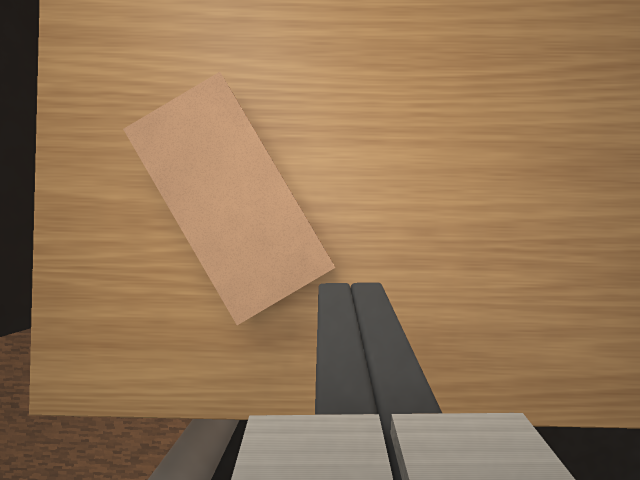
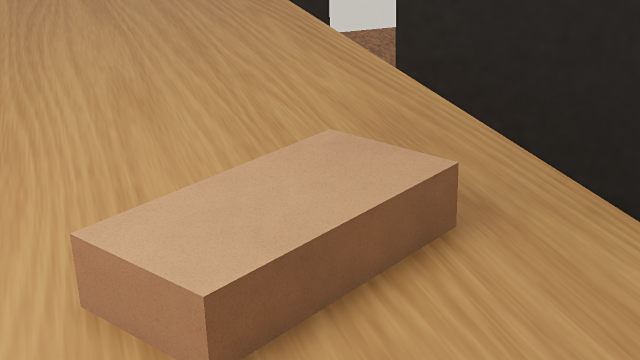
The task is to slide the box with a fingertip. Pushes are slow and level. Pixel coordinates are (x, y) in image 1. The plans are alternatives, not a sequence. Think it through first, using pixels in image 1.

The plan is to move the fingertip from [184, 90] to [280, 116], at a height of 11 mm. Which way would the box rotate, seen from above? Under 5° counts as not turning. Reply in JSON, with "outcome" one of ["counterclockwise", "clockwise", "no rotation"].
Center of mass: [235, 201]
Looking along the push, its line passes 87 mm left of the center of mass.
Pushing on the left turns it clockwise.
Answer: {"outcome": "clockwise"}

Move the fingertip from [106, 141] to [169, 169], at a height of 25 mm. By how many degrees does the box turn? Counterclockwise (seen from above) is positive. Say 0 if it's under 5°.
Center of mass: [235, 201]
Looking along the push, its line passes 3 mm left of the center of mass.
The fingertip meets that side 54° from head-on, so it slides along it, and the force ends up left of the center of mass.
That turns it clockwise.
Answer: -11

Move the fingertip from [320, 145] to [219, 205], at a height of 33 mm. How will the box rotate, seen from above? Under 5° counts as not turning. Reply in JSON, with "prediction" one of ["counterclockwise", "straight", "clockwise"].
Center of mass: [235, 201]
The line of the push goes through the center of mass.
That leaves almost no lever to turn it.
Answer: {"prediction": "straight"}
